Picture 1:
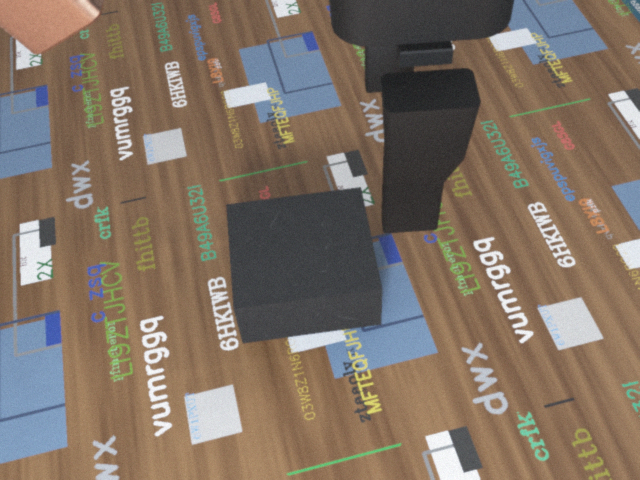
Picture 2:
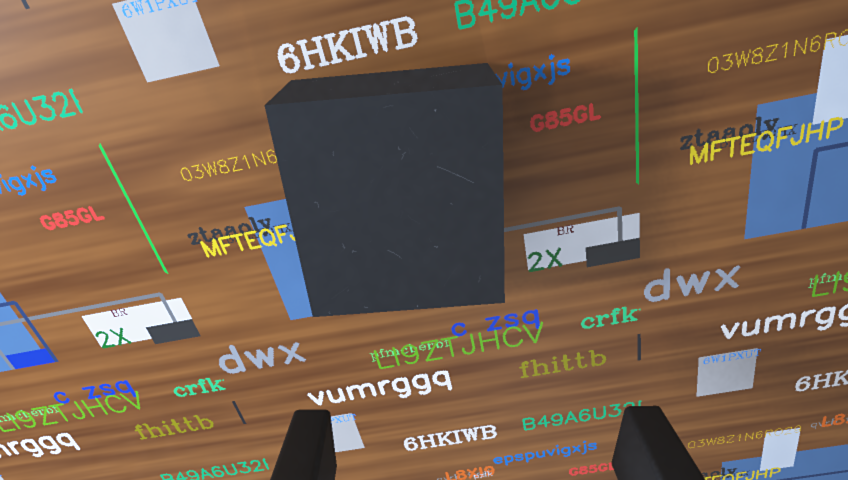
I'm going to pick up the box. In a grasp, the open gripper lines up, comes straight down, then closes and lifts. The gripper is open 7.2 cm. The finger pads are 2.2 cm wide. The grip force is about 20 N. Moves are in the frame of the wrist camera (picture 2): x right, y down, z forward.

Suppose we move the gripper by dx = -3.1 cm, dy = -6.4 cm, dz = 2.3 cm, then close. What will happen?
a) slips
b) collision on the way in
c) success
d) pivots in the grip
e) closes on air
b
